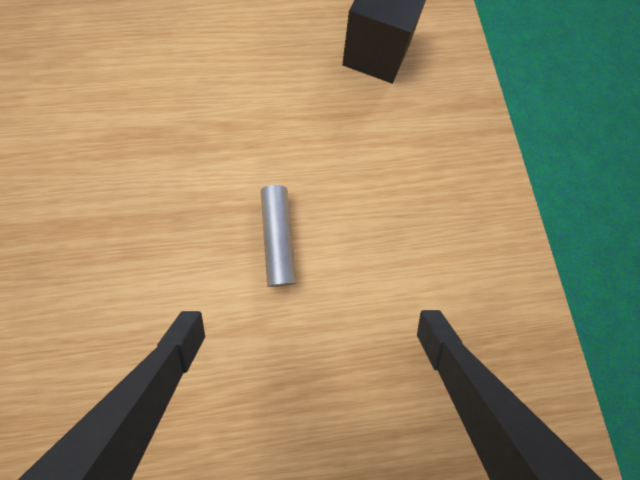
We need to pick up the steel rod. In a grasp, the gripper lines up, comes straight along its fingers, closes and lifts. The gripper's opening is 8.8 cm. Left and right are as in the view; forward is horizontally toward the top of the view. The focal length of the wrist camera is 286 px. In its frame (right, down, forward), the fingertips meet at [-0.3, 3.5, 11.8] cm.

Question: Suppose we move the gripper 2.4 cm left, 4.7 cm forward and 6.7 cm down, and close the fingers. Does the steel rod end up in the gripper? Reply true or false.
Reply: false

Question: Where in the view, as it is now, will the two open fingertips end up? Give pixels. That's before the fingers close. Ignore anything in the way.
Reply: [211, 247] and [341, 247]

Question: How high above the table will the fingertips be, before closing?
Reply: 2.2 cm

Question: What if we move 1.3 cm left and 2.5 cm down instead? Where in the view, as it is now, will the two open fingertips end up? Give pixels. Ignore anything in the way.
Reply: [195, 322] and [373, 321]

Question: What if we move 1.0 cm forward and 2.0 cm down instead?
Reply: [221, 300] and [401, 299]

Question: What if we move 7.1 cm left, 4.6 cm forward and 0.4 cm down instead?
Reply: [58, 217] and [253, 218]

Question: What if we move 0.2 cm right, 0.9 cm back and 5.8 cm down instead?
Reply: [240, 336] and [387, 335]

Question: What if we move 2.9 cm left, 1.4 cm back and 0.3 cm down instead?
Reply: [131, 359] and [347, 357]

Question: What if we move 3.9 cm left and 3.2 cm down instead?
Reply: [150, 321] and [322, 320]

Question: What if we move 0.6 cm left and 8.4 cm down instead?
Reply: [239, 319] and [366, 318]

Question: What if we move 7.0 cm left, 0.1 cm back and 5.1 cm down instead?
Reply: [112, 323] and [267, 322]
